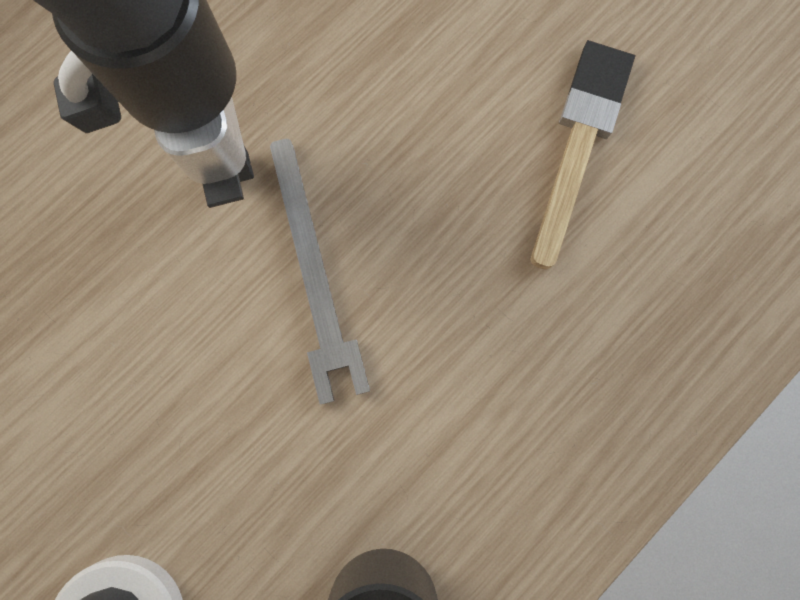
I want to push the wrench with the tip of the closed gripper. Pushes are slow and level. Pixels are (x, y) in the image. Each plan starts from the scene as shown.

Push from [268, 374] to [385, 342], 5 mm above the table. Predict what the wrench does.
It slides, and turns counterclockwise by about 30° (seen from above).

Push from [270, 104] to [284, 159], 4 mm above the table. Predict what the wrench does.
It slides along with almost no turn.

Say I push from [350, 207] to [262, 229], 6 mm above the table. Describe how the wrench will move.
It slides, and turns counterclockwise by about 25° (seen from above).
